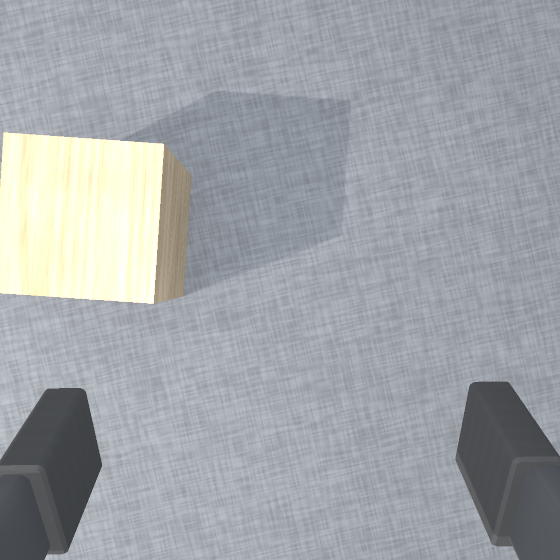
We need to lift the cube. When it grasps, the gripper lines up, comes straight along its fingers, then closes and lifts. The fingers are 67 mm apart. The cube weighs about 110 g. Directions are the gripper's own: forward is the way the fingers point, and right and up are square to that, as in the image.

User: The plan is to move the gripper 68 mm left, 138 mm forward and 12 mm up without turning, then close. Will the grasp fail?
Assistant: No

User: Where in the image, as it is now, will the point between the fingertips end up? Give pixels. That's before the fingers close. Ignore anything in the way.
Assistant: [114, 176]

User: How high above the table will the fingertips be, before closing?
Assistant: 26 mm

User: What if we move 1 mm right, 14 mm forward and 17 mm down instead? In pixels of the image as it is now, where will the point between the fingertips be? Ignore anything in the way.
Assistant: [282, 440]
